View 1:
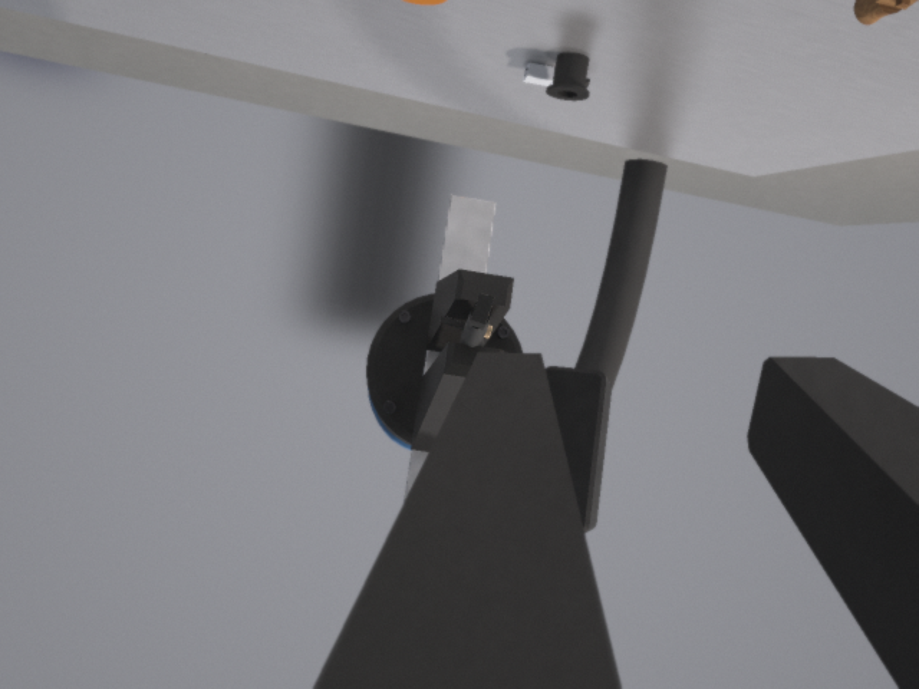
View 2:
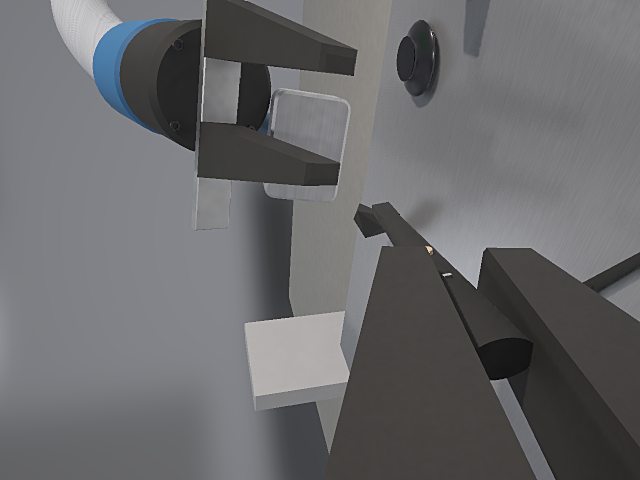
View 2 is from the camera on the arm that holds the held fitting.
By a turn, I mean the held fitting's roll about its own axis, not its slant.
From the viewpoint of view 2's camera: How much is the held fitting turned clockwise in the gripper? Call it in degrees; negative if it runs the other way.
-10
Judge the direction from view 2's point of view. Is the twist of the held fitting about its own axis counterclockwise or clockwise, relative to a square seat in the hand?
counterclockwise
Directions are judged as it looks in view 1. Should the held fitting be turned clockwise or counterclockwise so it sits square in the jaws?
counterclockwise
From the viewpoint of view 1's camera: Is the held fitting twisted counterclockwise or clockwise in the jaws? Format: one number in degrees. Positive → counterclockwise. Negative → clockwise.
-10
